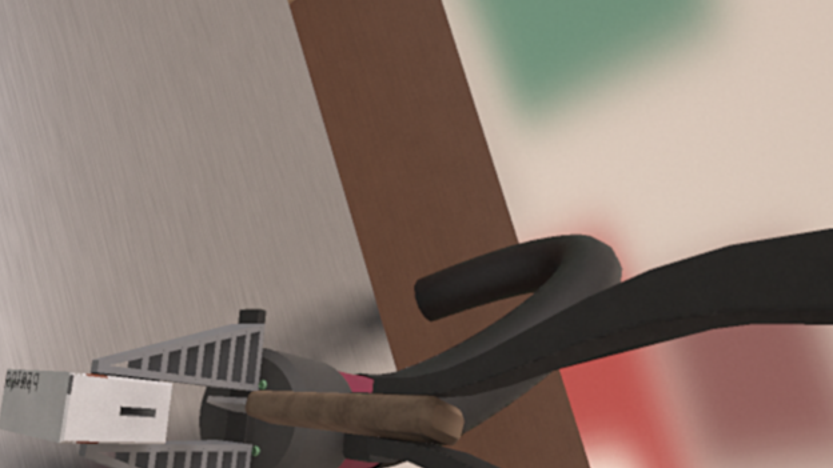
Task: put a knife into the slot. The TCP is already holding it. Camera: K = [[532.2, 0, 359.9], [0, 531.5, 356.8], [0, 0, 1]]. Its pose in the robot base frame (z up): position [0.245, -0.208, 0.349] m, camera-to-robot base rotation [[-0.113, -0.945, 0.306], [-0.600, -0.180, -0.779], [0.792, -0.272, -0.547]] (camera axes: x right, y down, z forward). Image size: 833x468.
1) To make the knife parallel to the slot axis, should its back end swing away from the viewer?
yes
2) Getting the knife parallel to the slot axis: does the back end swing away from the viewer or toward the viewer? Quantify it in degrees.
13 degrees away
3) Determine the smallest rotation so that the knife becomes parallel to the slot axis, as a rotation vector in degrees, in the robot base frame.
[13, 0, 4]
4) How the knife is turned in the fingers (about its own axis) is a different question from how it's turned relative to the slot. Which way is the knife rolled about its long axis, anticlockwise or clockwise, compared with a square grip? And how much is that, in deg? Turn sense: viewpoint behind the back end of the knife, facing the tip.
15 degrees clockwise
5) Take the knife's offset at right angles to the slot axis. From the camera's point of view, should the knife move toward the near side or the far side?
Toward the near side.
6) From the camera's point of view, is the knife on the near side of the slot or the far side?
The far side.
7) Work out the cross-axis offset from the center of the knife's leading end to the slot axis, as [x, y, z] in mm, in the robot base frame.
[-6.8, 32.1, -2.0]
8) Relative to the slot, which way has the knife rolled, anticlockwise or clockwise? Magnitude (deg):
15 degrees clockwise
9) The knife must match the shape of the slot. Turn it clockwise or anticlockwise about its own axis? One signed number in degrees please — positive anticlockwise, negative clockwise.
+15
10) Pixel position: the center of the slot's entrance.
(138, 412)
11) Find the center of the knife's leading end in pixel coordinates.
(213, 403)
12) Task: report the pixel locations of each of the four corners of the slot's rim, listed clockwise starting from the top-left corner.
(120, 406), (156, 408), (155, 417), (119, 415)
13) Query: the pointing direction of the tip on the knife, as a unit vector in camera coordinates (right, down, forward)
[-0.63, 0.03, 0.77]
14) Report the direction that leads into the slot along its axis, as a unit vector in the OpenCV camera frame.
[-0.79, -0.01, 0.61]
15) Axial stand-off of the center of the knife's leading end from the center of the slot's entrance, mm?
2.2 mm
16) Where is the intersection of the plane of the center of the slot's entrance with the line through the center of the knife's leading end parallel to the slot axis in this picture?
(210, 403)
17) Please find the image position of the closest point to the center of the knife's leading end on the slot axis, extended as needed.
(141, 412)
